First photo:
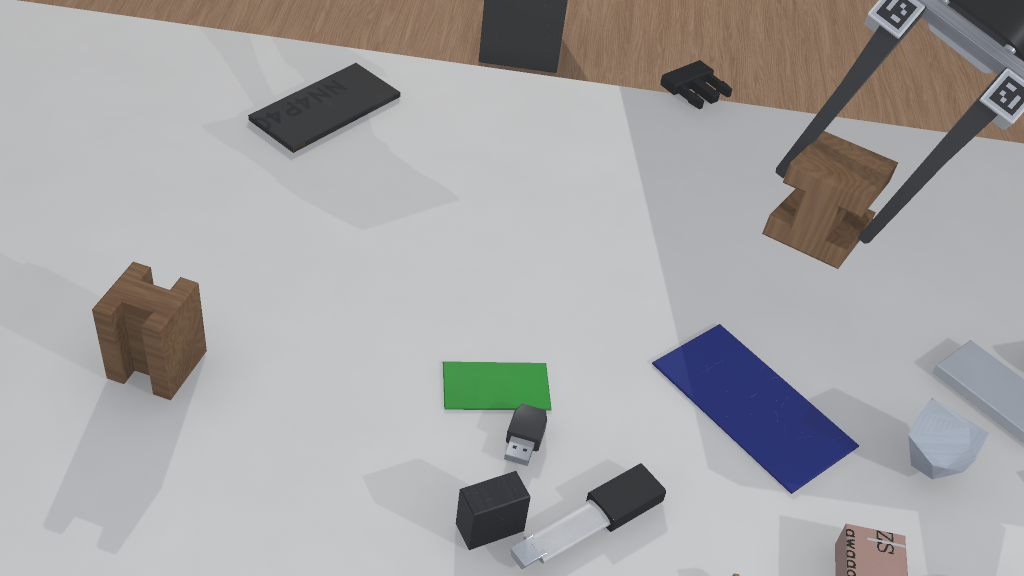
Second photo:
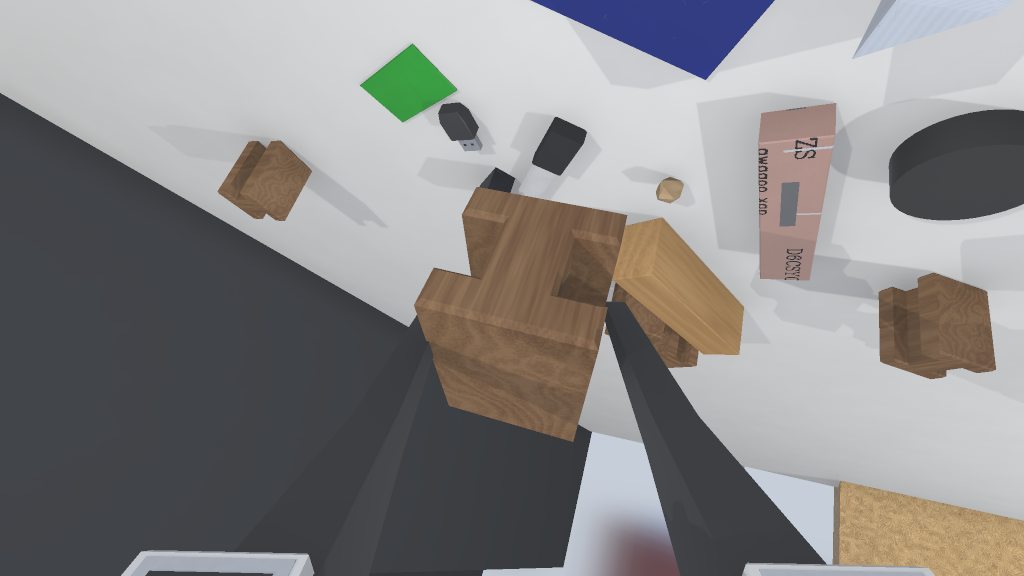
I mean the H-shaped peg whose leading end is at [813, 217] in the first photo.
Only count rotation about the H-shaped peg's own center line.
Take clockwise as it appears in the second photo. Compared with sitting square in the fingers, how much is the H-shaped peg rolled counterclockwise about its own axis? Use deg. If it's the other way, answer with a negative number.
-16
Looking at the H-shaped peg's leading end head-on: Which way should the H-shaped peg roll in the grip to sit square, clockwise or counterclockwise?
clockwise
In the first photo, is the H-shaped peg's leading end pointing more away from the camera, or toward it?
toward
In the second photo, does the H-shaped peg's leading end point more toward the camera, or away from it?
away
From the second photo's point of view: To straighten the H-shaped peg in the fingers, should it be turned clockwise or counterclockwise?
counterclockwise
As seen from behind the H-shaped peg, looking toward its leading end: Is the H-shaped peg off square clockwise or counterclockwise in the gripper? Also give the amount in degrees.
clockwise, 16°
